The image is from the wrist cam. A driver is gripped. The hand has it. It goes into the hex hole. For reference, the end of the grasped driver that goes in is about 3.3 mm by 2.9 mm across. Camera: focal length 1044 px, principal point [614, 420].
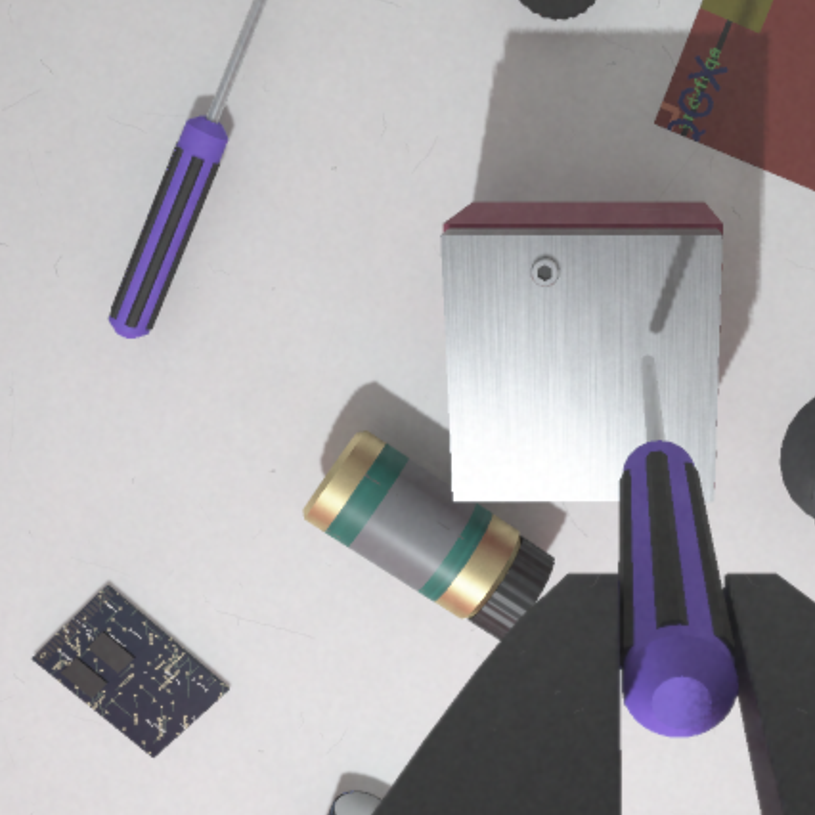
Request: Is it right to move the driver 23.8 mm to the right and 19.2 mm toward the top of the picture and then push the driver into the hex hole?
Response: No. That move goes the wrong way. Move the driver 23.8 mm to the left and 19.2 mm toward the top of the picture. Then guide it straight in.

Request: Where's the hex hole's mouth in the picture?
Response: [544, 273]

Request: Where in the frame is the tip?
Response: [647, 361]

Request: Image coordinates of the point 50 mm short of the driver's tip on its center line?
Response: [654, 424]

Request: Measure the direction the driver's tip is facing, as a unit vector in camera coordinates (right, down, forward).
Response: [0.01, -0.29, 0.96]

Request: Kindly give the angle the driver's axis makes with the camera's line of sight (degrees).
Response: 14°

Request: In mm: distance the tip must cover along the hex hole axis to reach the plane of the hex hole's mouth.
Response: Can't tell exactly from nearly end-on: about 0 to 22 mm. A side view would settle it.

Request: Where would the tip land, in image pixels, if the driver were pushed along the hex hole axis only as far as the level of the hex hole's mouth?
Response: [646, 353]
